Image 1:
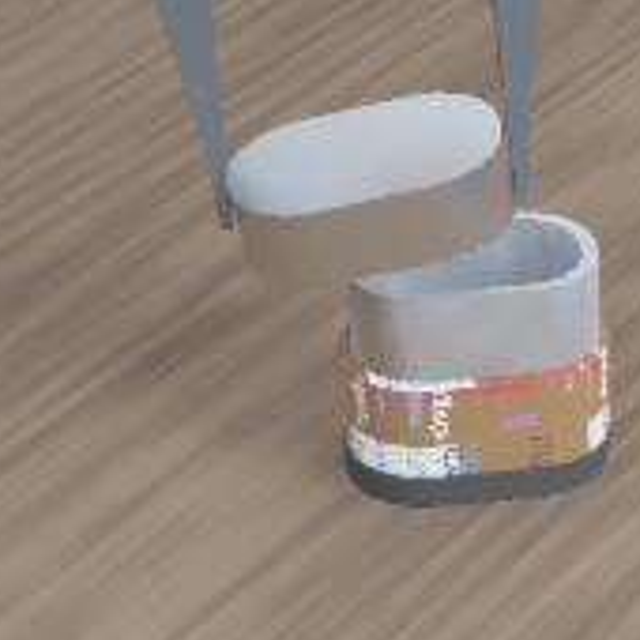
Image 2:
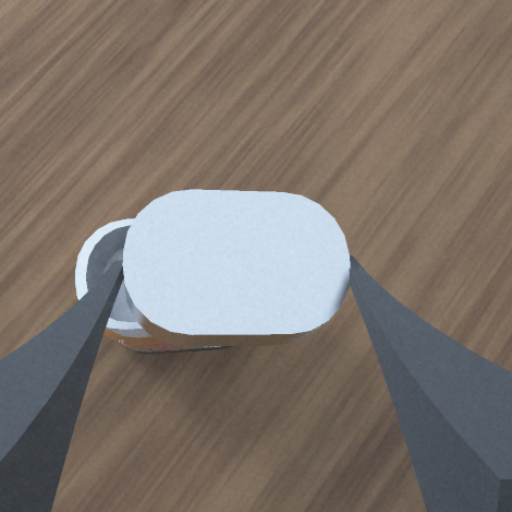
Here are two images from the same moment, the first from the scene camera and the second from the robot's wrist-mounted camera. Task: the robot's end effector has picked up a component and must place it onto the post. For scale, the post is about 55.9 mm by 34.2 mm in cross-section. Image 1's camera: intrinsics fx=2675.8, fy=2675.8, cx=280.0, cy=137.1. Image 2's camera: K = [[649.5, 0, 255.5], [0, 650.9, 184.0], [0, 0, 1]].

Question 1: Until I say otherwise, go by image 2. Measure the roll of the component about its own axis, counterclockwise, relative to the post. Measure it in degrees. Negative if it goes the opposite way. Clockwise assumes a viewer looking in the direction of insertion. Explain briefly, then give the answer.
Across its bottom, its midline runs from [124, 277] to [330, 278]
Matched to the post, that would run from [124, 281] to [330, 274]
So it's rolled about 2° clockwise
So: -2
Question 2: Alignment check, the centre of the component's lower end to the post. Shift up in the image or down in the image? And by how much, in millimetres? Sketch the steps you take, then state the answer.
Bottom at [230, 277], post at [166, 269]
Gap along the axis ≈ 6.6 mm
Pushed straight on, it lands at [231, 282]
Its miss has a component of 12.4 px down in the image
Scale that way ≈ 3.24 px/mm
Offset = 12.4 / 3.24 = 3.8 mm
So: 3.8 mm up
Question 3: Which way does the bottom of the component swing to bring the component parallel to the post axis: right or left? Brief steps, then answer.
Bottom at [230, 277]
10 mm back along its center line: [234, 268]
If it were straight, that would be at [229, 270]
The difference has a component of 5.9 px right
At about 3.56 px/mm, that's 5.9 / 3.56 = 1.7 mm
Its top leans asin(1.7 / 10) = 10° that way, so its bottom points left
So: right
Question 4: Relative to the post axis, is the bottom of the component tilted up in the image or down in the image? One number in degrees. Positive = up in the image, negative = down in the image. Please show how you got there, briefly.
Bottom at [230, 277]
10 mm back along its center line: [234, 268]
If it were straight, that would be at [229, 270]
The difference has a component of 1.8 px up in the image
At about 3.52 px/mm, that's 1.8 / 3.52 = 0.5 mm
Its top leans asin(0.5 / 10) = 3° that way, so its bottom points down in the image
So: -3
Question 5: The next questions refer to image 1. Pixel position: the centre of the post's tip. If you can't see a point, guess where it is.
[471, 255]
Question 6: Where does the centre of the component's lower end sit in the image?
[380, 226]
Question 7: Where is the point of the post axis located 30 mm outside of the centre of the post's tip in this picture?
[469, 135]
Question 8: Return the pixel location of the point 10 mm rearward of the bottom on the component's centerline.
[371, 188]
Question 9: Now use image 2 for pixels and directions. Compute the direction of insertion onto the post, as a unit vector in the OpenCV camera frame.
[0.00, 0.34, 0.94]
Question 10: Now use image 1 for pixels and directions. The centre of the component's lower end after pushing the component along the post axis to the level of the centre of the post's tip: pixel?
[381, 252]
